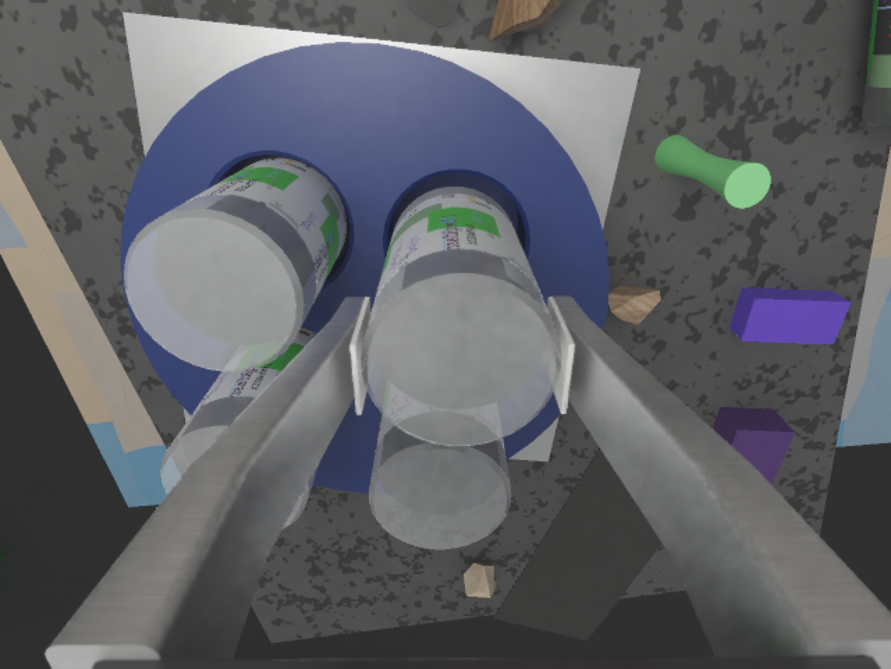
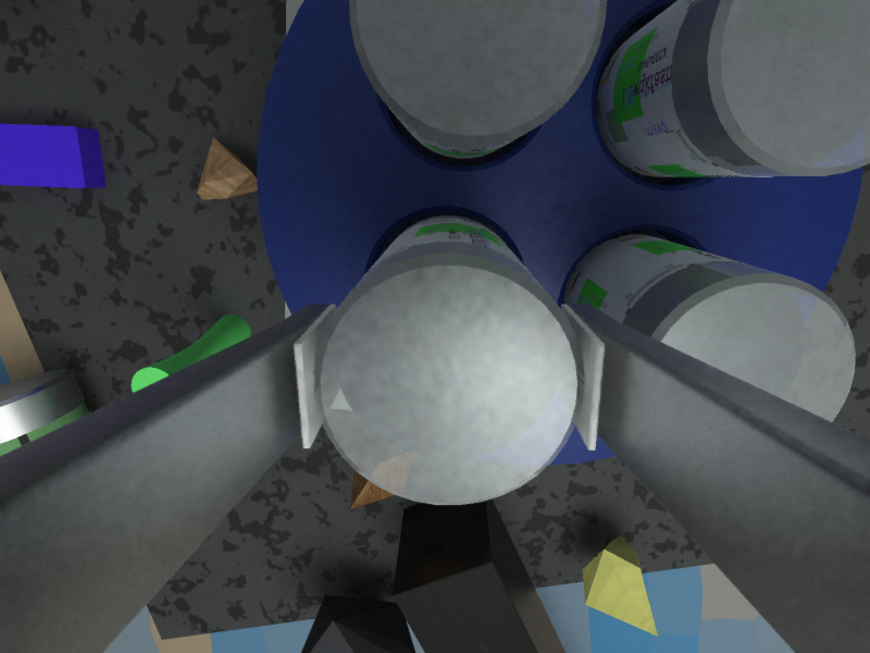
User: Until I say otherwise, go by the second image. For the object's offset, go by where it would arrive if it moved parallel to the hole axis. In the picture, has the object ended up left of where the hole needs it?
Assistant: No
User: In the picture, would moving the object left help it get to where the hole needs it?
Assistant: Yes
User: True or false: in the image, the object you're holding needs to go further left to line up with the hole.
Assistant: True
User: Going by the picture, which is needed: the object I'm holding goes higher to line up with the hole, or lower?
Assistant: lower
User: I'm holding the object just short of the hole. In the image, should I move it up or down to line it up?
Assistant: down
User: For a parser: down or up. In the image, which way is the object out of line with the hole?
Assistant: up
